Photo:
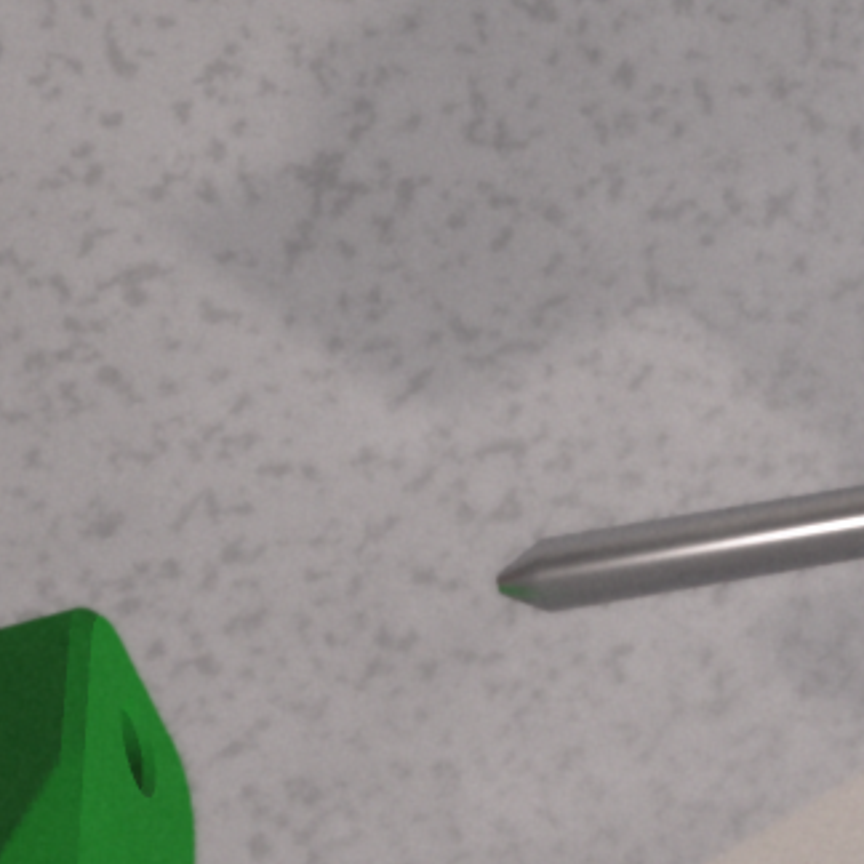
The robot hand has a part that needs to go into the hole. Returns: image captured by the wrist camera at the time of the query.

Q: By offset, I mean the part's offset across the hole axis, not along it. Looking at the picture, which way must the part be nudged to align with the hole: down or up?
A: Down
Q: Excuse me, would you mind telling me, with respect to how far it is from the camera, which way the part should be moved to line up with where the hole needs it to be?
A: Farther from the camera
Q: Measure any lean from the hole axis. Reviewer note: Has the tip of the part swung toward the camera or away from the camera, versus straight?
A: The tip has swung 9° away from the camera.
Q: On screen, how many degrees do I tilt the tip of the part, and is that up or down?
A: 7°, down
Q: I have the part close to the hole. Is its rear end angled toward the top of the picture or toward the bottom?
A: Bottom
